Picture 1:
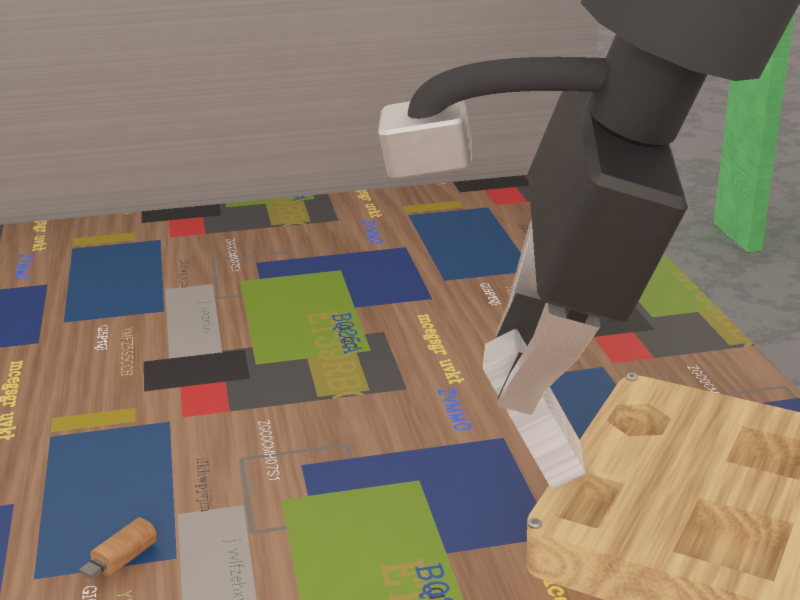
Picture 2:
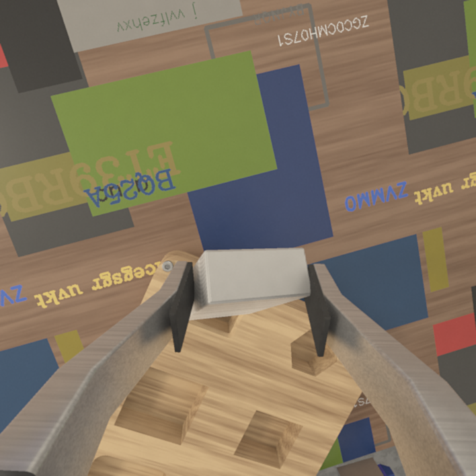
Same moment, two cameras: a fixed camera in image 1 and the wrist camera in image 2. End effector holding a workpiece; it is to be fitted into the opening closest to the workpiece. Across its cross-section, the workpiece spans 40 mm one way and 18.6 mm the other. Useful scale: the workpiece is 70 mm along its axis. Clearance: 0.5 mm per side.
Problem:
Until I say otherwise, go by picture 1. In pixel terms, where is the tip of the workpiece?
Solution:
x=567, y=466
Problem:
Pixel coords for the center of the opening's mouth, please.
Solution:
x=591, y=497
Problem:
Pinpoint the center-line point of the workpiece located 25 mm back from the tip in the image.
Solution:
x=543, y=424
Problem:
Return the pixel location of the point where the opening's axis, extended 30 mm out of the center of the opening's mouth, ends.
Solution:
x=595, y=447
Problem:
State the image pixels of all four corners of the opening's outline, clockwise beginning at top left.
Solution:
x=586, y=470, x=623, y=480, x=596, y=525, x=558, y=514
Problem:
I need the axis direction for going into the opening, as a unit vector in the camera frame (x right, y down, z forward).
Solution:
[0.02, 0.89, 0.46]
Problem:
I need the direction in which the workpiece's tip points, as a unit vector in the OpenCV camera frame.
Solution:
[0.49, 0.85, 0.17]
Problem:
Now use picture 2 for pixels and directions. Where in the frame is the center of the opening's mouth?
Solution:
x=206, y=310
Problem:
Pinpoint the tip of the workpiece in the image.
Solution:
x=215, y=300
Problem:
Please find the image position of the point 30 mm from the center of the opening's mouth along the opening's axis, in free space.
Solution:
x=206, y=335
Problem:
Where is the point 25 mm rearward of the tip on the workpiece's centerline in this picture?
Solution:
x=227, y=293
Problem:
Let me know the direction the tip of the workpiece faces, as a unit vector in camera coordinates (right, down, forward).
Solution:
[-0.31, 0.35, 0.88]
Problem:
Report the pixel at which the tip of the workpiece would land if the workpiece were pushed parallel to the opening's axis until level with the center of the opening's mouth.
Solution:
x=214, y=291
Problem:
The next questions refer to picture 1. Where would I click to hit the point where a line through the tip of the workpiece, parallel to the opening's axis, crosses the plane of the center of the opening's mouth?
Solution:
x=565, y=490
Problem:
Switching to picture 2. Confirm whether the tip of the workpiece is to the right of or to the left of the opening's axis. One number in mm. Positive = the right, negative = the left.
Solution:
+5
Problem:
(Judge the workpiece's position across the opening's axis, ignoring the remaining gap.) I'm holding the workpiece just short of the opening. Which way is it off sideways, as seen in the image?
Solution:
Right.
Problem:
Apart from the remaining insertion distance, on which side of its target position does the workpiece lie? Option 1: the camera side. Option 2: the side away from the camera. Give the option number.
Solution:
1
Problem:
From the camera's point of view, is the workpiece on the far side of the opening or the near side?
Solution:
The near side
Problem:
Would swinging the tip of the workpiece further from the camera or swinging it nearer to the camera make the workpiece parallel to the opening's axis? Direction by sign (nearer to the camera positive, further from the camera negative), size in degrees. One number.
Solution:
+30
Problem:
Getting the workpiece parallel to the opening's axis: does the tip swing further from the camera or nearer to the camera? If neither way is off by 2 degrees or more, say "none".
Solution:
Nearer
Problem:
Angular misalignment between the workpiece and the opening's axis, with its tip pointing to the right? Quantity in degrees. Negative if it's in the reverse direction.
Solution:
-13
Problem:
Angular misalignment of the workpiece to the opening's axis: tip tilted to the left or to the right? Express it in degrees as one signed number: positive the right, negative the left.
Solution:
-13
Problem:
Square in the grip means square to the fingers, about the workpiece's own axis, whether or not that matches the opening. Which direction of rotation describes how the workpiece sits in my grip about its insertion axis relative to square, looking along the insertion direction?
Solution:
Counterclockwise
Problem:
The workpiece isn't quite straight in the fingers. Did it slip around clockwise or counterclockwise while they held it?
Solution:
It slipped around counterclockwise, 9 degrees.
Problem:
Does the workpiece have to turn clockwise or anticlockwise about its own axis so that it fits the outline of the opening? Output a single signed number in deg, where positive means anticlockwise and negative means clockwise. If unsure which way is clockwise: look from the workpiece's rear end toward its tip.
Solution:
-26
